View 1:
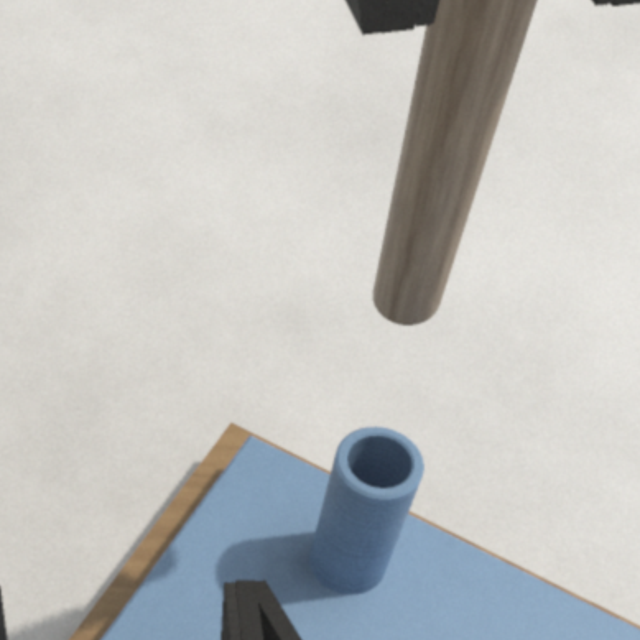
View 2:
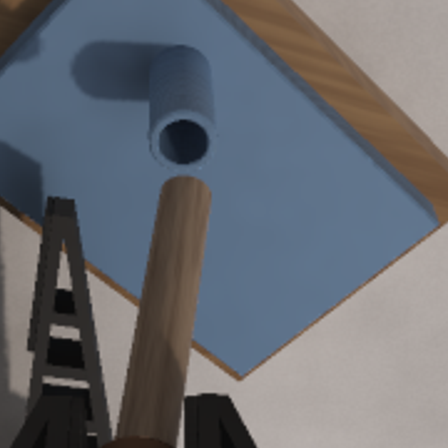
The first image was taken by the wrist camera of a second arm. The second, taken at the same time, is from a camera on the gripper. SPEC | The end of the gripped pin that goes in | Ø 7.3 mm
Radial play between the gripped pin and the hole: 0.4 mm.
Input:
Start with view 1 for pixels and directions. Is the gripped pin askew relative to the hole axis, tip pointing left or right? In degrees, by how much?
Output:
Right, 1 degree
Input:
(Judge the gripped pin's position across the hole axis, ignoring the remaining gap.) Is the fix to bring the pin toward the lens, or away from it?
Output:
Toward the lens, 4 mm.
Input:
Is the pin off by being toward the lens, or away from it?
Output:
Away from the lens, 4 mm.
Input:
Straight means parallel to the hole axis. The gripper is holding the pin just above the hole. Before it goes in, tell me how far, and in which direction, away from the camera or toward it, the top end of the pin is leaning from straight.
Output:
13 degrees, toward the camera
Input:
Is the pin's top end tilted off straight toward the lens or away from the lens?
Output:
Toward the lens, 13 degrees.
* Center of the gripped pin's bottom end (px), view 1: x=406, y=295
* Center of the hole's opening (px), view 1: x=380, y=460
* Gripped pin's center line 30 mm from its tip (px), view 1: x=459, y=93
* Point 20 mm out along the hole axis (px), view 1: x=414, y=352
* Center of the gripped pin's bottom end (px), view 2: x=186, y=195
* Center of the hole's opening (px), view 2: x=183, y=143
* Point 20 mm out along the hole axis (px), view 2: x=185, y=209
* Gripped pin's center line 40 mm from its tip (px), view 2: x=148, y=425
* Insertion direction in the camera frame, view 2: [-0.03, -0.63, 0.77]
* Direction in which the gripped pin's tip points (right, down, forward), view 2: [0.10, -0.77, 0.64]
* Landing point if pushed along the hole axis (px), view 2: x=182, y=116
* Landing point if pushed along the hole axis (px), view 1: x=367, y=429
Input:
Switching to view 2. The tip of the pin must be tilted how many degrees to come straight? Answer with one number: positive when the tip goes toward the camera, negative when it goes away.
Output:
-11°
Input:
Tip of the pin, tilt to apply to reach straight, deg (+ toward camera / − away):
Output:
-11°
